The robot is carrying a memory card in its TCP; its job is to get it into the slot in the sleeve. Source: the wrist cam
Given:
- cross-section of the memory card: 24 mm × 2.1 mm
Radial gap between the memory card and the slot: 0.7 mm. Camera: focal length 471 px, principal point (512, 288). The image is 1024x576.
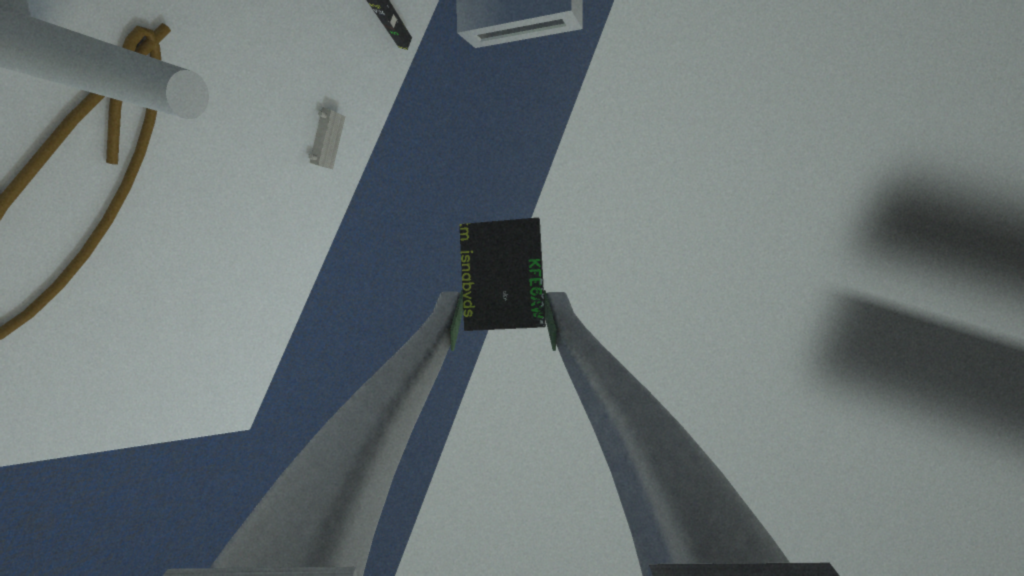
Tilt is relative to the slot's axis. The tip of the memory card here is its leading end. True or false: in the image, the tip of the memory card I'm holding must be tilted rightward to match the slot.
True
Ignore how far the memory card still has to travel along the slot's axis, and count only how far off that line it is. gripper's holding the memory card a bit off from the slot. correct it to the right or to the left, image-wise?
to the right
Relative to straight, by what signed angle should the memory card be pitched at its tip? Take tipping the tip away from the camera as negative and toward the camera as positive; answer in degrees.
+8.8°
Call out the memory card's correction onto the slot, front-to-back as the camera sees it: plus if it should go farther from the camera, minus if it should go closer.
-2.4 mm
